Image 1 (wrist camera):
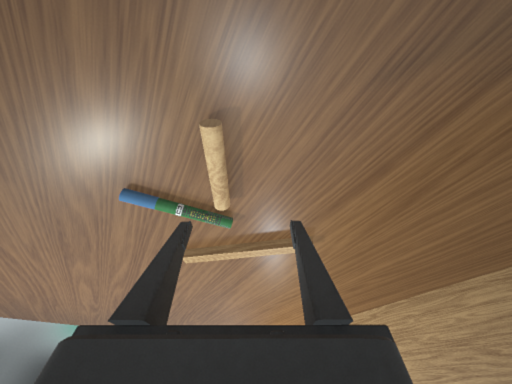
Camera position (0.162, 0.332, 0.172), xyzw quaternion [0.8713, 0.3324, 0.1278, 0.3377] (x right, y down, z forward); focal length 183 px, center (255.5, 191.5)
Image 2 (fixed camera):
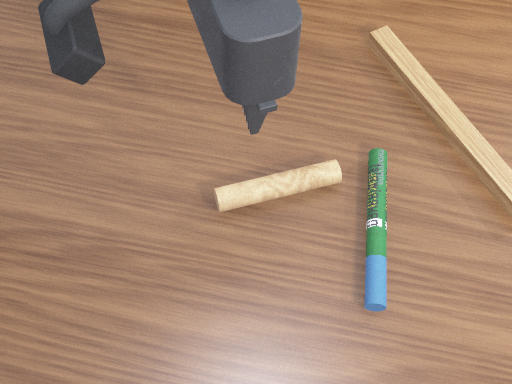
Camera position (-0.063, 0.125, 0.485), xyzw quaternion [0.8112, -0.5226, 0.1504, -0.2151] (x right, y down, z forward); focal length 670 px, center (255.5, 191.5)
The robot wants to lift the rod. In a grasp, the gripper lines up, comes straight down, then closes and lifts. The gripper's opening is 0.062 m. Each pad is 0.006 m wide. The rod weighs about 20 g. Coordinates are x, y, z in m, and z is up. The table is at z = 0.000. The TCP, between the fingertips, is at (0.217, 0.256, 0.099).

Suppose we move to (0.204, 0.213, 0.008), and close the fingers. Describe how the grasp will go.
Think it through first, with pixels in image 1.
Open fingertips: (184, 170) and (241, 169)
Their height above the table: 0.008 m
Way in: clear.
The fingers overlap it by 0.012 m from their tips.
Width at the pads: 0.019 m
Once gripped, the pads press on it head-on.
Weight: about 20 g
Center of mass: (217, 171), 0.000 m horizontally from the middle of where it's gripped
The pads can hold that.
Answer: It's held firmly, and lifts cleanly.

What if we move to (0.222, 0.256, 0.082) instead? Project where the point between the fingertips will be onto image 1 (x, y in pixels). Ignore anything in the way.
(248, 207)

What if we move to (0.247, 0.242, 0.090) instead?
(261, 238)

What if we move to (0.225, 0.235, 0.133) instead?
(224, 292)

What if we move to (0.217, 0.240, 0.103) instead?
(225, 239)

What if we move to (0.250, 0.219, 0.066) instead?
(246, 227)

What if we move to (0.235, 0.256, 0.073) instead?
(260, 205)

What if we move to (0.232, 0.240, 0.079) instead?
(245, 220)
